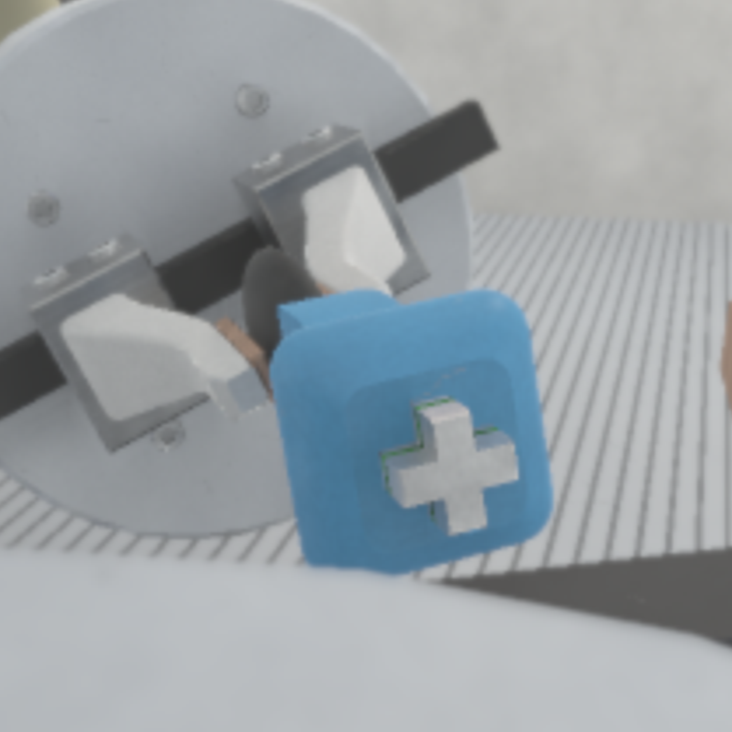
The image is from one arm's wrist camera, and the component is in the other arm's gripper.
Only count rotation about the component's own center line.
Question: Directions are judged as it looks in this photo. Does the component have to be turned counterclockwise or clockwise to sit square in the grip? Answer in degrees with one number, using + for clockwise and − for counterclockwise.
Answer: -17
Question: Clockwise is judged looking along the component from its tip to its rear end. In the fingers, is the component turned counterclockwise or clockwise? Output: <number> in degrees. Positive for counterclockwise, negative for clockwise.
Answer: -17
